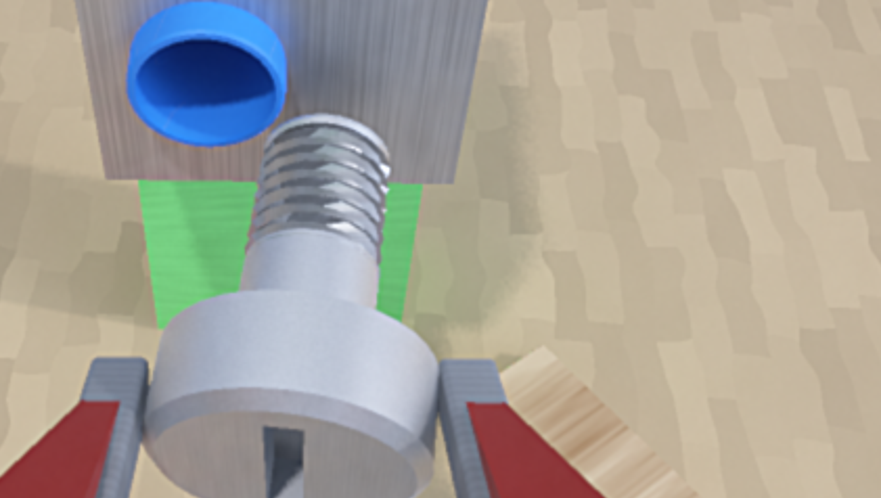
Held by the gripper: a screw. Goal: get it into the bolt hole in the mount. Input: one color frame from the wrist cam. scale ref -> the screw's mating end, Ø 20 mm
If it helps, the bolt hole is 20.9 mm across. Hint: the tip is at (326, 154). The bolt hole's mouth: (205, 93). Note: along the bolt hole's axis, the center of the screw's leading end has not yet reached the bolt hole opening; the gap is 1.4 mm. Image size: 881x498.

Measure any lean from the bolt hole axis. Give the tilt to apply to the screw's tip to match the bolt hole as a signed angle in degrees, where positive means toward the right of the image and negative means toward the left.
-6°
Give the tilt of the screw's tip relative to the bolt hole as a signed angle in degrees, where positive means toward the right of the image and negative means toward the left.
+6°
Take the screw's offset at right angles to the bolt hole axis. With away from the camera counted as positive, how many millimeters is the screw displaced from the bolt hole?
10.7 mm
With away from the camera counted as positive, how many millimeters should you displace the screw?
-10.7 mm
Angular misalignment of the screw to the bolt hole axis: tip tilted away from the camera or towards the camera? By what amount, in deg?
4° towards
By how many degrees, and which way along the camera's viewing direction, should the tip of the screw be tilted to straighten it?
4° away from the camera
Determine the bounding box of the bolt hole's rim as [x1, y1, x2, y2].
[134, 39, 275, 142]
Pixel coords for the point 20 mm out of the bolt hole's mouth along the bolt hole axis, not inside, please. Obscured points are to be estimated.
(197, 195)
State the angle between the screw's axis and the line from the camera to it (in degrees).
50
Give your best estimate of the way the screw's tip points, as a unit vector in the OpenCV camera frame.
[0.12, -0.82, 0.56]
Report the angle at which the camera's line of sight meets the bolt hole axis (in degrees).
43
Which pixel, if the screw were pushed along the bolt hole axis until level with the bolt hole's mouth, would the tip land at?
(326, 147)
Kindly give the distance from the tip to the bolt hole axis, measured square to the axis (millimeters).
21.3
